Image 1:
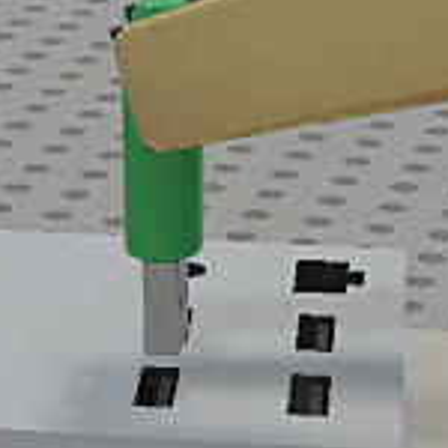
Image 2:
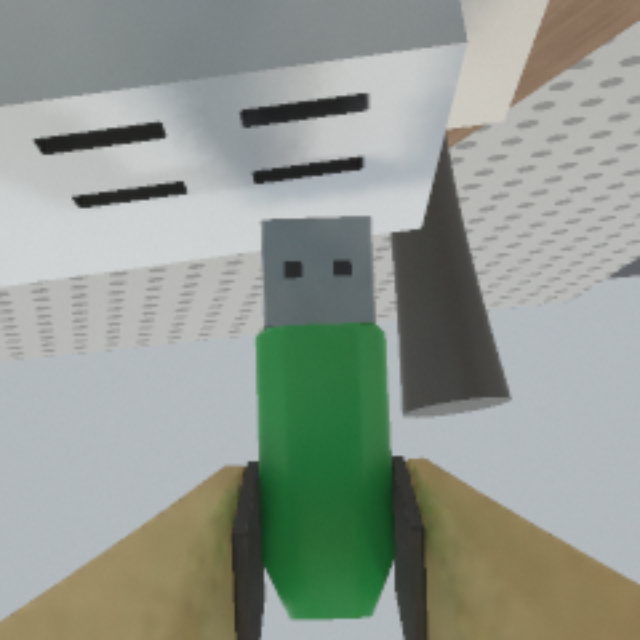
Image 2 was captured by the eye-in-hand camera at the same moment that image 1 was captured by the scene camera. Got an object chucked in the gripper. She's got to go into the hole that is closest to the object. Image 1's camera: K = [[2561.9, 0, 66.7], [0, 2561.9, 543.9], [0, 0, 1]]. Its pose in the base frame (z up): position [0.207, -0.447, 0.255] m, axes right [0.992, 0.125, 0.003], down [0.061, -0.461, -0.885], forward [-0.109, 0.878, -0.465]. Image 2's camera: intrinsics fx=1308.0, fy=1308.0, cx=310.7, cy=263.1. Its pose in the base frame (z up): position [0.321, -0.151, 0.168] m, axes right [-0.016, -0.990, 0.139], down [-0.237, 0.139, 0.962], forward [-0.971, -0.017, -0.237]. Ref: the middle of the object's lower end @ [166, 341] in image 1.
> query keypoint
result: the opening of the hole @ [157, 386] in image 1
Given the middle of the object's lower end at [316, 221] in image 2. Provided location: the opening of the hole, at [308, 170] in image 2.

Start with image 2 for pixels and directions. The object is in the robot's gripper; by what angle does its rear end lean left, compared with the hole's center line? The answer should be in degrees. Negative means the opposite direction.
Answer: 6.0
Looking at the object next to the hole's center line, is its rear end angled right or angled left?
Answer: left
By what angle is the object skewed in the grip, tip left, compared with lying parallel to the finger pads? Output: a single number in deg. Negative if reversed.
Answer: 0.0
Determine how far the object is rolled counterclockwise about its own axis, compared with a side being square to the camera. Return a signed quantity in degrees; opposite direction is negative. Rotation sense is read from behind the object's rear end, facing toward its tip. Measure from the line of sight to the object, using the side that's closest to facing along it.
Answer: 0.0
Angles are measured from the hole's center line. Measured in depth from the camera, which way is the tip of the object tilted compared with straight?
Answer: Toward the camera
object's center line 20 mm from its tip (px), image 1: [164, 183]
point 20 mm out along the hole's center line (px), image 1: [160, 236]
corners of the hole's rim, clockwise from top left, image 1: [142, 365], [181, 367], [172, 408], [132, 406]
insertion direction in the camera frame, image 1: [0.00, 0.89, 0.47]
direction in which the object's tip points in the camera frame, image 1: [0.03, 0.93, 0.37]
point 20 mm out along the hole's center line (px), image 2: [334, 345]
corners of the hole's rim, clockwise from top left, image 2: [251, 171], [364, 155], [363, 169], [254, 184]
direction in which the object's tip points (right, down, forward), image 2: [-0.04, -0.98, 0.19]
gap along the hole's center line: 0.0063 m
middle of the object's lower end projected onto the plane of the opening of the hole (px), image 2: [308, 167]
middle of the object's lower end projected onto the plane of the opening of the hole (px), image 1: [165, 387]
